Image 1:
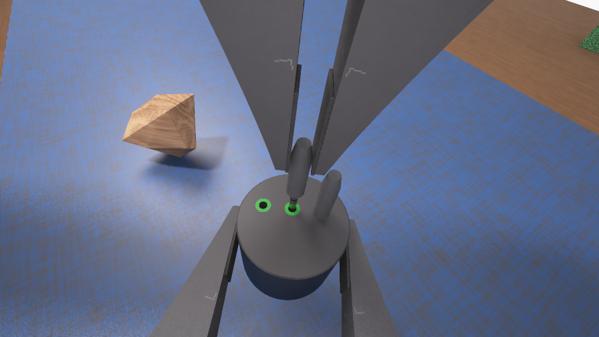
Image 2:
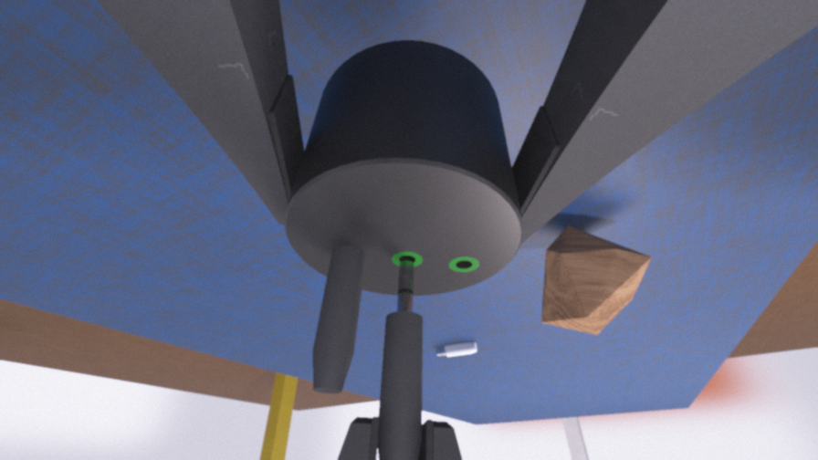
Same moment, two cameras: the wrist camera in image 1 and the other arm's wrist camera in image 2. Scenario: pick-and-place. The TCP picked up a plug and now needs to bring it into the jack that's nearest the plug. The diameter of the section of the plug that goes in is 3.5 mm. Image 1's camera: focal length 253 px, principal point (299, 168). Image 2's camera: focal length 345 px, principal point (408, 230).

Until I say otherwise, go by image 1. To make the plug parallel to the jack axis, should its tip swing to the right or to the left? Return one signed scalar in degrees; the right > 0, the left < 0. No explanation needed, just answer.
0

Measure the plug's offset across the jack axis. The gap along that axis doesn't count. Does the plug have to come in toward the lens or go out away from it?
in

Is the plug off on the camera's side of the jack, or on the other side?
the other side
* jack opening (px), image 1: (292, 208)
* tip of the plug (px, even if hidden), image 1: (292, 206)
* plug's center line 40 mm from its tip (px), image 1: (302, 149)
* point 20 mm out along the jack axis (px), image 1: (296, 184)
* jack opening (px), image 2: (407, 259)
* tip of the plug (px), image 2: (406, 262)
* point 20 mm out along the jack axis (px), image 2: (403, 343)
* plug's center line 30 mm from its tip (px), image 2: (400, 399)
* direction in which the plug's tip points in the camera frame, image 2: [0.03, -0.81, 0.58]
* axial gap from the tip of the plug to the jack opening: 0.02 cm
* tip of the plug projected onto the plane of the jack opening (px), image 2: (406, 261)
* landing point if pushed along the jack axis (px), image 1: (292, 206)

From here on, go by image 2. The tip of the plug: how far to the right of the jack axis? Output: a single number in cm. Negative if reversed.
-0.01

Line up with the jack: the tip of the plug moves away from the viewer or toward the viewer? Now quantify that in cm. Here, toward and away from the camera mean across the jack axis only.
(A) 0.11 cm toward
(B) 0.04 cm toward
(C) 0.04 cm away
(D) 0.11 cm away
A

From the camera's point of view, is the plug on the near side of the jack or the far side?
The far side.
